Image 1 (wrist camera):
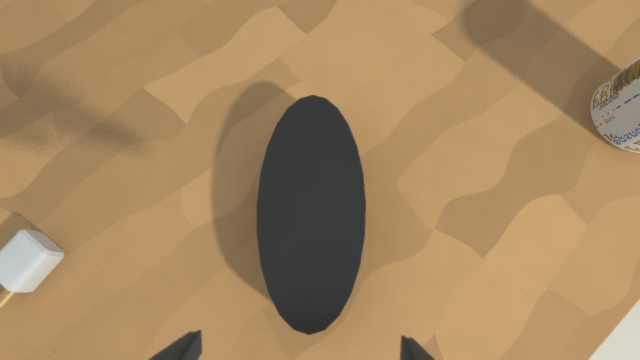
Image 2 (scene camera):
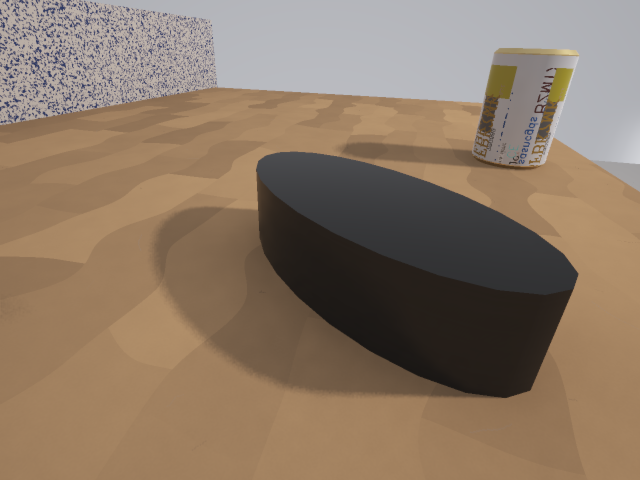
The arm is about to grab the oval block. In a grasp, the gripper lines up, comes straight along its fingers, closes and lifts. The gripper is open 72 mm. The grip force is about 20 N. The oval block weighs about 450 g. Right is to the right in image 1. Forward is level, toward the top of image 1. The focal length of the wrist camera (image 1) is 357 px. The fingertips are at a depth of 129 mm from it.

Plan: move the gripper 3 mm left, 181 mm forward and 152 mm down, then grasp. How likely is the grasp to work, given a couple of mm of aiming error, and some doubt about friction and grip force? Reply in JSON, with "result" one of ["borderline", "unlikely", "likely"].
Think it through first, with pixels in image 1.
Open fingertips: (273, 103) and (351, 104)
Their height above the table: 9 mm
Way in: clear.
The fingers overlap it by 40 mm from their tips.
They meet a corner or a slope.
That's too steep for friction to hold.
Answer: {"result": "unlikely"}
